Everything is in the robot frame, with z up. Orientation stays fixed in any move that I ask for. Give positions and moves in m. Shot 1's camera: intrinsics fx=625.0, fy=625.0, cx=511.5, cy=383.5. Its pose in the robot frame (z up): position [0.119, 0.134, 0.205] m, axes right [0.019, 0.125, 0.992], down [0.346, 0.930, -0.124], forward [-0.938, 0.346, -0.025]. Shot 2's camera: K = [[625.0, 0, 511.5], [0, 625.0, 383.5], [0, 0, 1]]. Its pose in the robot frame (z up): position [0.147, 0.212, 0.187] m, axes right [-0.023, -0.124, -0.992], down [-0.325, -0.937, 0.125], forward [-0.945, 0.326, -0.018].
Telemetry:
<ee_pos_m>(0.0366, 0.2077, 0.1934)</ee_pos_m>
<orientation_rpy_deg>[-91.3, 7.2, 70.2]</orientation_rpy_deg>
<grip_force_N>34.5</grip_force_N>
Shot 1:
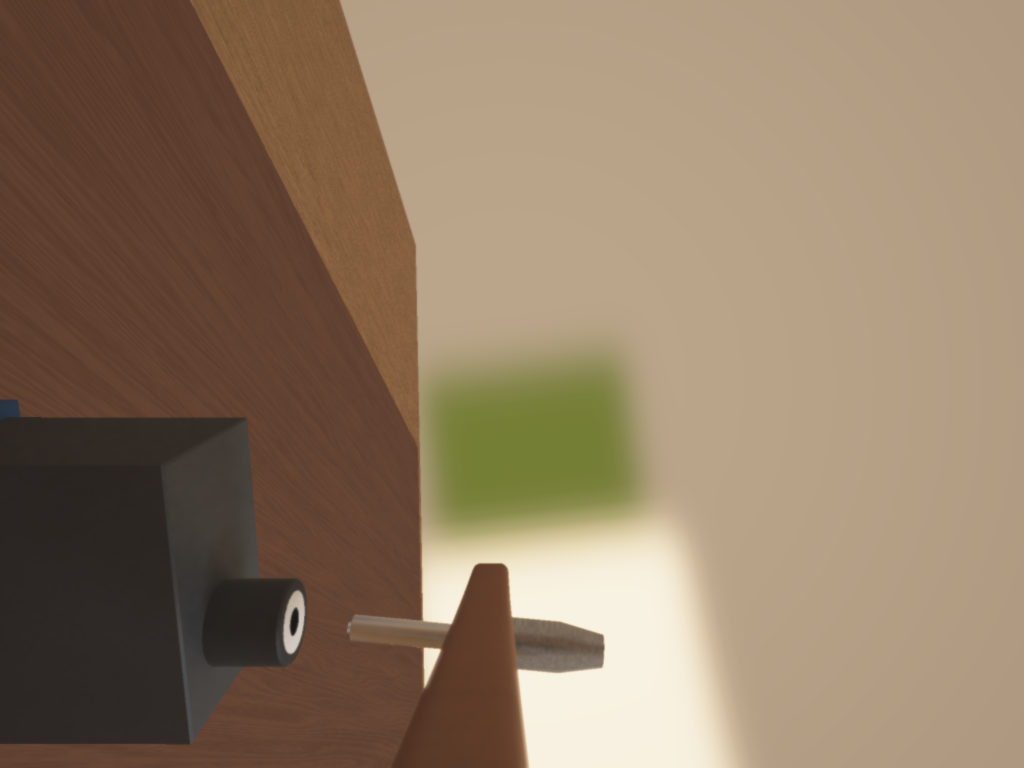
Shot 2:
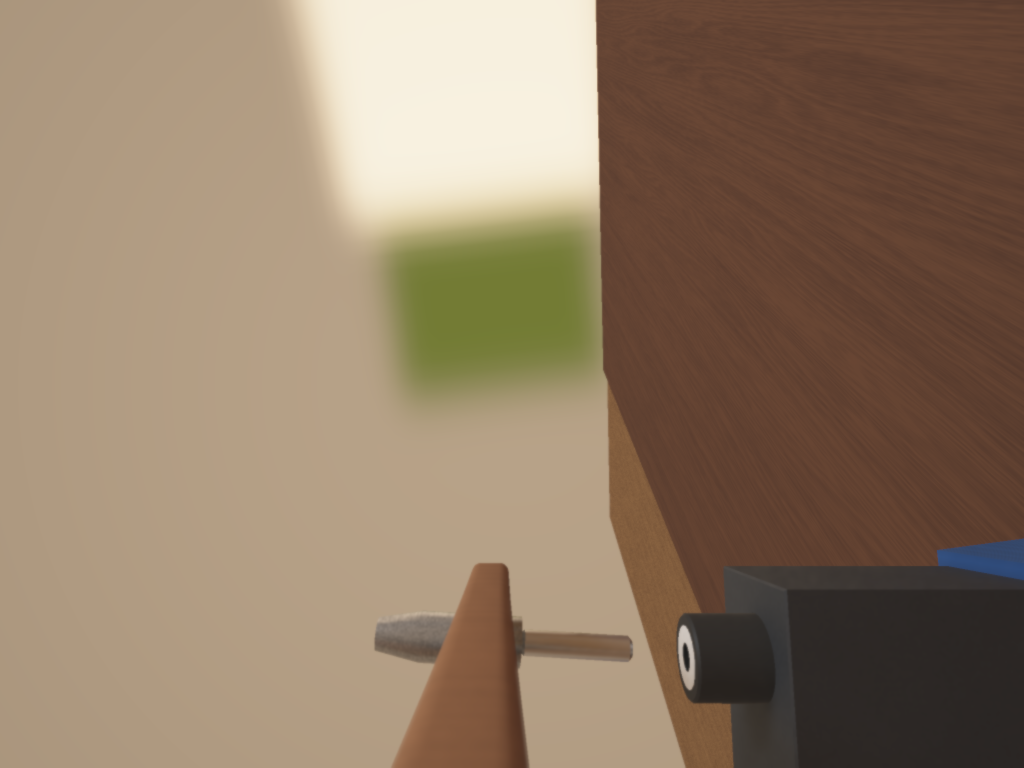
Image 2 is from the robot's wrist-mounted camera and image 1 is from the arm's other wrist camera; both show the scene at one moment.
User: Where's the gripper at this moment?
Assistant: (0.0366, 0.2077, 0.1934)
